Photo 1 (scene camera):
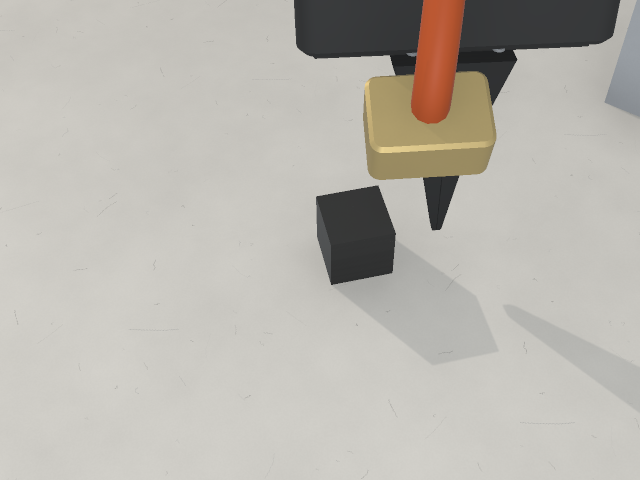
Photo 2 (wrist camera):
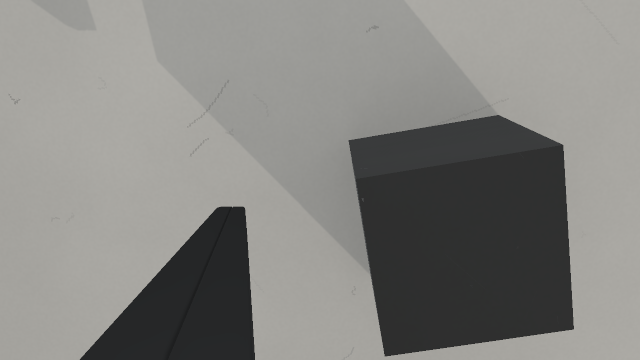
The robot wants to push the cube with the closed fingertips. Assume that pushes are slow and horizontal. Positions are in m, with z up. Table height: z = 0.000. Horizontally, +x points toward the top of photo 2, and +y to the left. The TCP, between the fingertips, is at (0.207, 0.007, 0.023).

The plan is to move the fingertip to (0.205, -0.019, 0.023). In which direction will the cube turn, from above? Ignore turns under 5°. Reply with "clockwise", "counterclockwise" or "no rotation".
no rotation
